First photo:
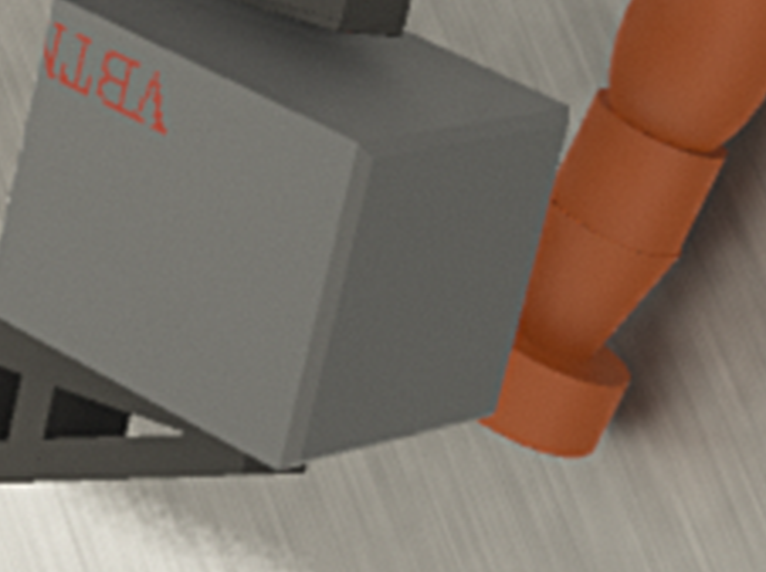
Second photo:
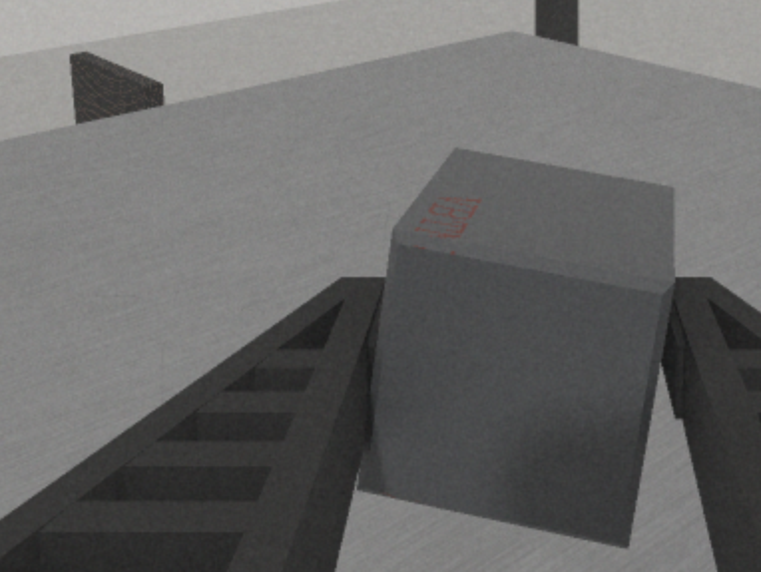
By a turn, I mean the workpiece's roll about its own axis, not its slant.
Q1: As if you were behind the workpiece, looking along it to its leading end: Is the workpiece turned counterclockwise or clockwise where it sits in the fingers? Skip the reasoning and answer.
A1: Clockwise

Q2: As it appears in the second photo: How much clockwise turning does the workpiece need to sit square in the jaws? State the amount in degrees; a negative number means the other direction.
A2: -9

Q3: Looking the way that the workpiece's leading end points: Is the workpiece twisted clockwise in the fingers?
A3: Yes

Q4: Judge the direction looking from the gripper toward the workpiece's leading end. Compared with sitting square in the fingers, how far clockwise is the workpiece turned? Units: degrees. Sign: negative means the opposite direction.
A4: 9
